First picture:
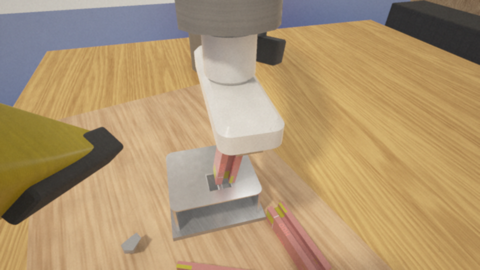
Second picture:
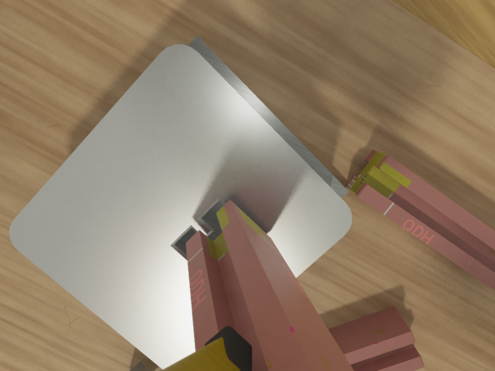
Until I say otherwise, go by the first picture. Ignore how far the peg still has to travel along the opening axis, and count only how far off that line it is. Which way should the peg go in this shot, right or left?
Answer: It should go left.
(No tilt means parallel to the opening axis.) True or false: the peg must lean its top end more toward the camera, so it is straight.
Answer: False
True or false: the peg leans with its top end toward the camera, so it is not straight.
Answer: True
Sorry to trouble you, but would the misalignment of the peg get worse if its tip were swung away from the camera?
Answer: Yes
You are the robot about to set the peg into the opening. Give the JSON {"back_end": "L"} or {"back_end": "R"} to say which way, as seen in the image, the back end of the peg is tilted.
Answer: {"back_end": "R"}
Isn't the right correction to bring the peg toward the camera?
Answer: Yes
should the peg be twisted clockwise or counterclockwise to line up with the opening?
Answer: counterclockwise
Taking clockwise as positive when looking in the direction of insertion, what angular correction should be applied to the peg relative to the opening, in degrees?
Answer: -2°
